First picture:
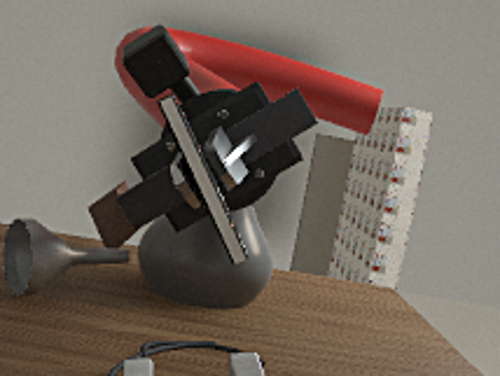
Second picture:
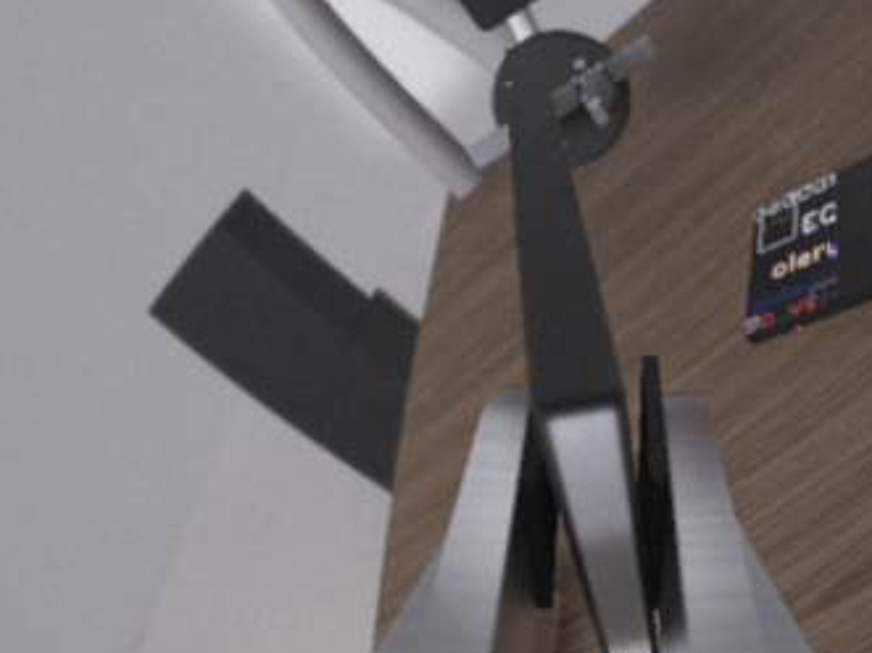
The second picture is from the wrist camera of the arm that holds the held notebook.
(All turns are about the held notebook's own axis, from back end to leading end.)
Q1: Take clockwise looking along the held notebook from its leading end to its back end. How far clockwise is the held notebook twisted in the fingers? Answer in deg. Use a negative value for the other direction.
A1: 6
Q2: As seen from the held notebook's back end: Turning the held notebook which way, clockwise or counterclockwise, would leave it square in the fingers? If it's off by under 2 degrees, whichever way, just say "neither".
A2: clockwise
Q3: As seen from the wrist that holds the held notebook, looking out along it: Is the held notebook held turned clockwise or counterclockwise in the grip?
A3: counterclockwise
